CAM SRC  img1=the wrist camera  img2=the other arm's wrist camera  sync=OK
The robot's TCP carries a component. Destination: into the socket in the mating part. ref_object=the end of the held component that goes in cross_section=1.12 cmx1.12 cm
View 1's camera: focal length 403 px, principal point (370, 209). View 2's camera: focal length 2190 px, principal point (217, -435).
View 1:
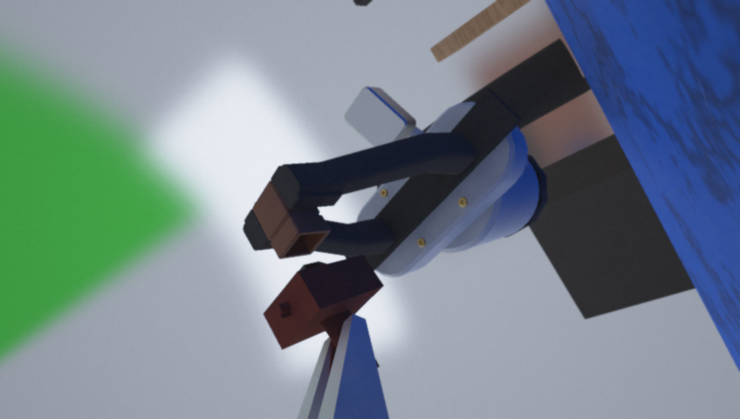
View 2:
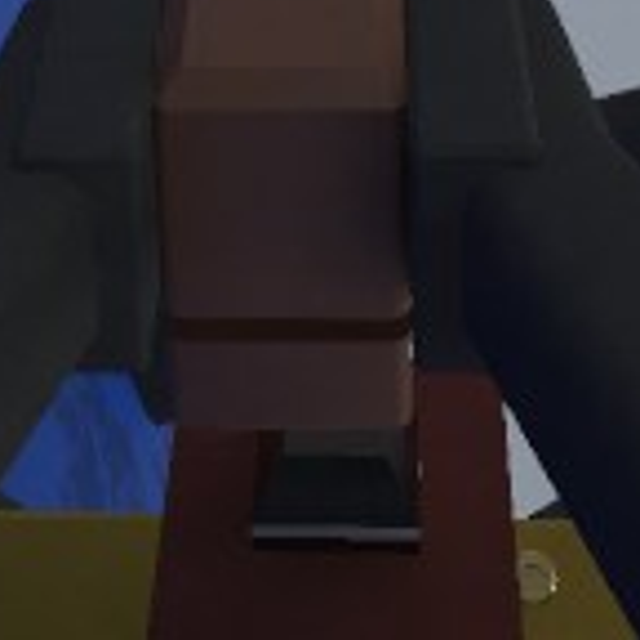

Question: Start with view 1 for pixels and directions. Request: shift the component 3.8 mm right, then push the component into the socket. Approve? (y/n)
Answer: No. Swing the component's tail end 2° left, pivoting on its tip. Then make that move, and push it straight in.
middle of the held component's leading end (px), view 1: (306, 268)
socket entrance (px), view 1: (305, 244)
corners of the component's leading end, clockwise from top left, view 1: (303, 264), (318, 260), (309, 272), (293, 276)
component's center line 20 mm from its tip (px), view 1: (336, 318)
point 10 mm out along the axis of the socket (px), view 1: (318, 267)
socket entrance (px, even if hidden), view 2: (292, 351)
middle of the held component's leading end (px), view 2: (335, 420)
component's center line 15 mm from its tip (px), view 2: (340, 601)
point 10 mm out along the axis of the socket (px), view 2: (297, 473)
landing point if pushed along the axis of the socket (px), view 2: (333, 324)
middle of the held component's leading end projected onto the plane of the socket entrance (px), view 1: (296, 250)
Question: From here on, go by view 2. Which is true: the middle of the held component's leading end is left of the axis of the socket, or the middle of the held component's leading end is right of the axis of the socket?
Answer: right
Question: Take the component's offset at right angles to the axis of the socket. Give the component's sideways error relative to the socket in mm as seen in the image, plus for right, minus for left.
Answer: +2.8 mm
